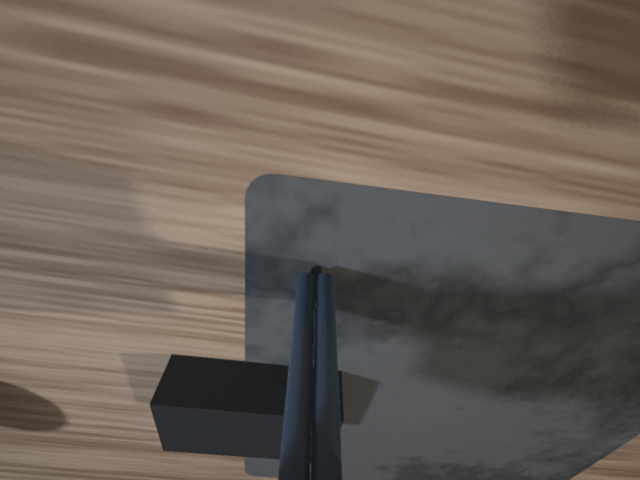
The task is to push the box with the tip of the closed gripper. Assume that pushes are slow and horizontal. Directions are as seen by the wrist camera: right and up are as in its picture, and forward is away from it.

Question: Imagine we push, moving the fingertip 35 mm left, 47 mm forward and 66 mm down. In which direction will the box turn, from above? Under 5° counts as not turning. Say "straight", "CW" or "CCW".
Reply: straight
